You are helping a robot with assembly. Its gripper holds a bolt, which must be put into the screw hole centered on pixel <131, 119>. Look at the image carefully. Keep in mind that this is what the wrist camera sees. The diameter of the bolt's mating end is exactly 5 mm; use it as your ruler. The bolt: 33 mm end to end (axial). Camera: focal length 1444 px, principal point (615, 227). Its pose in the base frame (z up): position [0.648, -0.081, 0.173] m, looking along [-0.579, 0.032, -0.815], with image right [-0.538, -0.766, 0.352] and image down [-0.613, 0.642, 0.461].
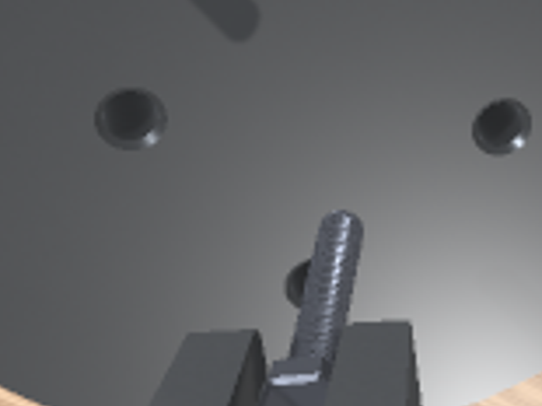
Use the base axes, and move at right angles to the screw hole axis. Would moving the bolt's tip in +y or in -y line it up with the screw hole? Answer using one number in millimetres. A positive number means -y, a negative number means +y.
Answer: -11.6

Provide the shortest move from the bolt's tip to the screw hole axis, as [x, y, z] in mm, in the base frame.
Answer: [17.7, 11.6, 0.0]

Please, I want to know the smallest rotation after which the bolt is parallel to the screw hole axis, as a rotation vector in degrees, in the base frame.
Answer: [15, -9, 0]

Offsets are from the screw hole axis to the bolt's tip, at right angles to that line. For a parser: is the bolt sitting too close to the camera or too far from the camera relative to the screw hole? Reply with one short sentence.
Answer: It is too far from the camera.

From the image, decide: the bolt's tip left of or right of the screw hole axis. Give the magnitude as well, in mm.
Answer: Right, 18.3 mm

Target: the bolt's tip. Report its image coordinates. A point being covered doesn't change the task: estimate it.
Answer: (342, 228)

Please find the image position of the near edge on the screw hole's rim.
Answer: (122, 95)

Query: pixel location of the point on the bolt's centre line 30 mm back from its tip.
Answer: (306, 392)

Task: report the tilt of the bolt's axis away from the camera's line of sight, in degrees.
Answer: 31°

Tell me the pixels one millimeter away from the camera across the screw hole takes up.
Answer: 8.1

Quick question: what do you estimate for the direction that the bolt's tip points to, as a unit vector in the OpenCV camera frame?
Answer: [-0.05, -0.51, 0.86]

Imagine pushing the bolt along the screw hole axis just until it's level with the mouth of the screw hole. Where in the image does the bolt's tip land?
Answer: (309, 153)

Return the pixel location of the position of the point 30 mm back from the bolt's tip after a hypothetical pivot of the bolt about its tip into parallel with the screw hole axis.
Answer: (405, 376)
